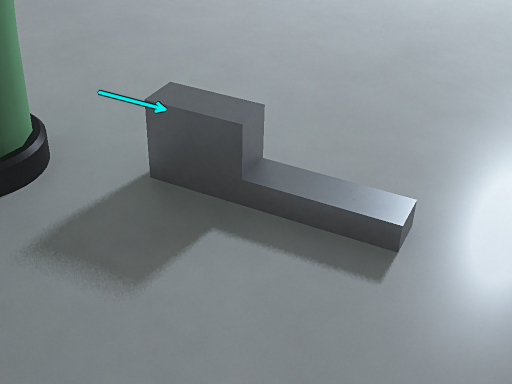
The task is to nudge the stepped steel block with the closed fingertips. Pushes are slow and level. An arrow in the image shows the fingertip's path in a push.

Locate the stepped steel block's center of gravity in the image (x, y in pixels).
[244, 161]

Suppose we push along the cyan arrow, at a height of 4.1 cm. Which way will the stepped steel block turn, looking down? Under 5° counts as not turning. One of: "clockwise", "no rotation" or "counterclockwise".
no rotation
